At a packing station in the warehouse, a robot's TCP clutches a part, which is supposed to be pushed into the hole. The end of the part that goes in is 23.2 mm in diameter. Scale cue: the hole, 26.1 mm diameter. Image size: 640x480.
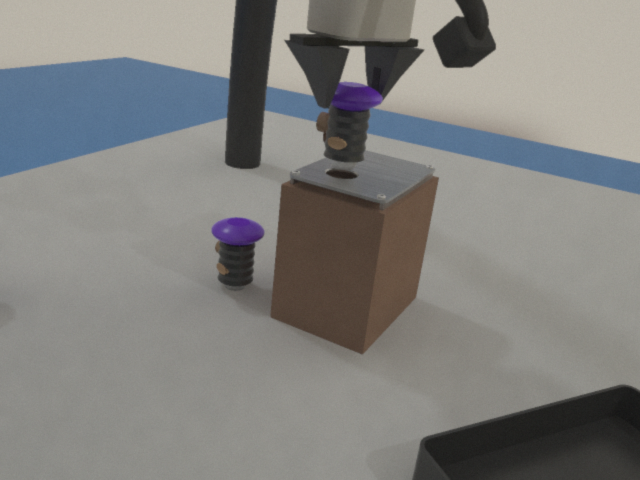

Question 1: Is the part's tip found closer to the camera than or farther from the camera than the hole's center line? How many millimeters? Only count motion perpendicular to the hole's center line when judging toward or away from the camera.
Hard to tell from this view: probably between 4.0 mm closer and 8.0 mm farther. I'd look again from closer, or from another side.
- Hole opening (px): (341,173)
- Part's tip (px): (342,166)
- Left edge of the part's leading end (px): (331,165)
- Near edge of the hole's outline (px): (341,178)
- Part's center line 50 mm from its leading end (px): (350,105)
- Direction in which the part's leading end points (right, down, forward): [-0.10, 0.91, 0.40]
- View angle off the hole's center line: 72 degrees
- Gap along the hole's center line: 5.9 mm
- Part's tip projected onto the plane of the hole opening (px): (341,173)
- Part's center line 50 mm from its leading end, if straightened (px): (350,105)
